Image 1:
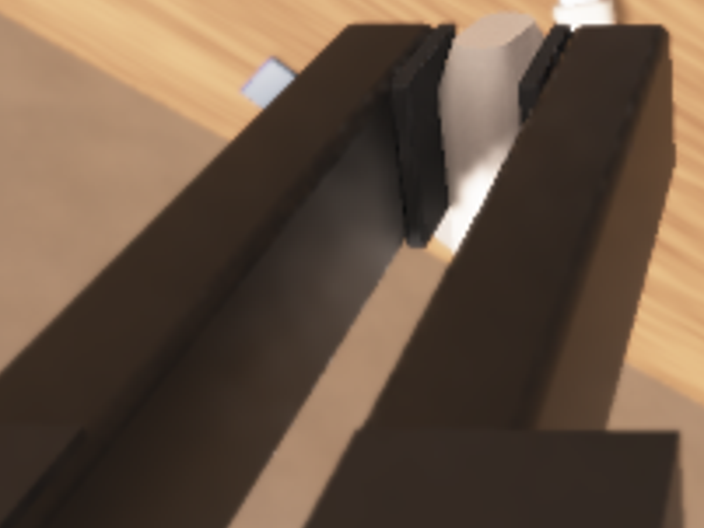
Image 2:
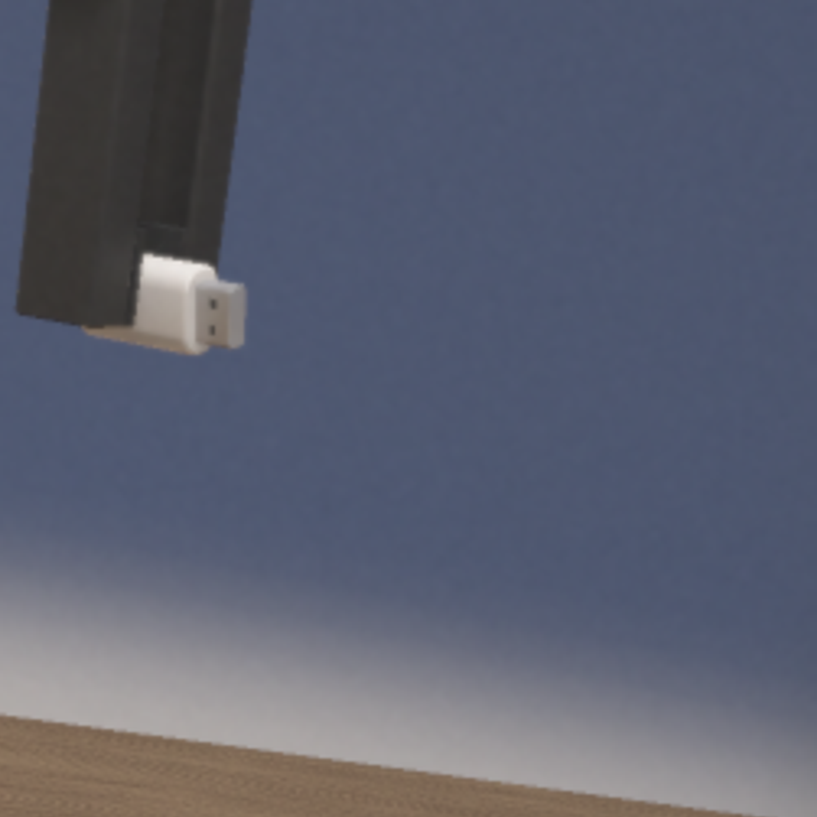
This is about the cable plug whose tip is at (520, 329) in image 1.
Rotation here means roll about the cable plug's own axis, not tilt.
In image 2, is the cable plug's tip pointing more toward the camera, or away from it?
Toward

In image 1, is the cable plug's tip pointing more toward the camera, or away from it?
Away

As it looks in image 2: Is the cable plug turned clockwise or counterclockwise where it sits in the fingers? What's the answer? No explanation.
Counterclockwise
